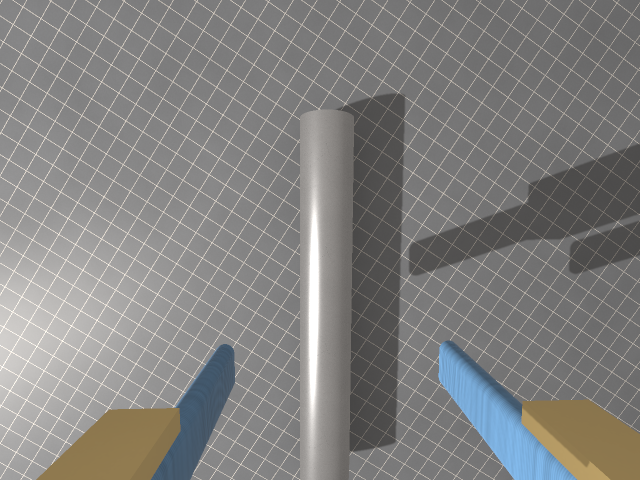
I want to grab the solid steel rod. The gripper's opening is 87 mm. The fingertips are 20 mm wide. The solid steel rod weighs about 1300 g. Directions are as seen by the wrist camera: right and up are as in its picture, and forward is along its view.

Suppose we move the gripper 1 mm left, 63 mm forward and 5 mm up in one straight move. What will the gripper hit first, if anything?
Nothing

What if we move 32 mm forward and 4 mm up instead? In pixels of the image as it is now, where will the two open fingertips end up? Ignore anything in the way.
(251, 333) and (415, 331)

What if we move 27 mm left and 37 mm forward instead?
(203, 338) and (363, 335)
